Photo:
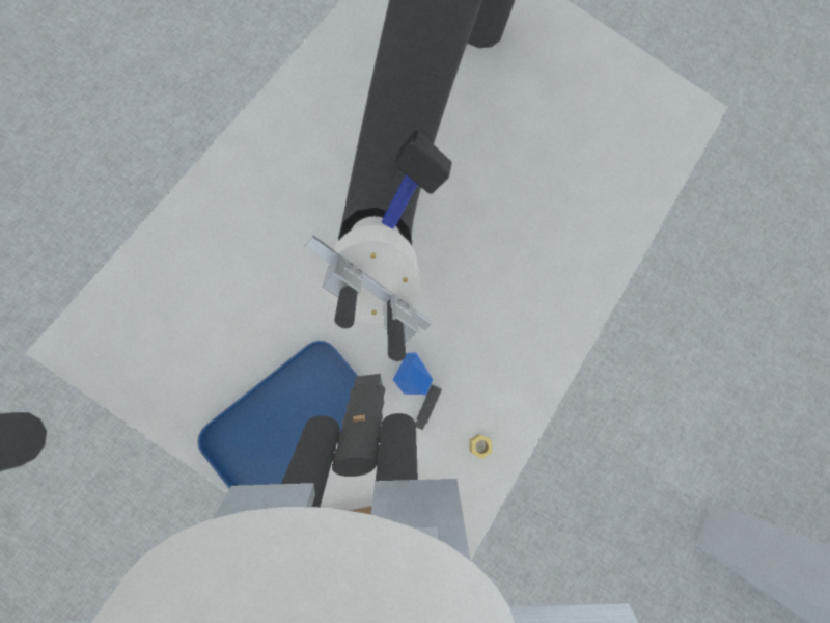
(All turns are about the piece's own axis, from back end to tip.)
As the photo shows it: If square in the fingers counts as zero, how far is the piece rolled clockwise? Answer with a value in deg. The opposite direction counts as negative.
-6

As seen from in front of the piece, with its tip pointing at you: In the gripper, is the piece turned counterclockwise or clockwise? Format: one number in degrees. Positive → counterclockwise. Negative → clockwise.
-6
